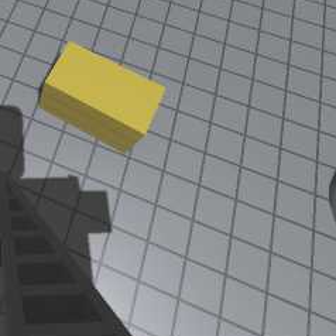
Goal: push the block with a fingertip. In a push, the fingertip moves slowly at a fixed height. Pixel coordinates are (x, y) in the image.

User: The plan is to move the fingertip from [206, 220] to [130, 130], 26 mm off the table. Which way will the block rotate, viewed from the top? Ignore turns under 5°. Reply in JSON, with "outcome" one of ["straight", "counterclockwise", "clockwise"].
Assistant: {"outcome": "straight"}
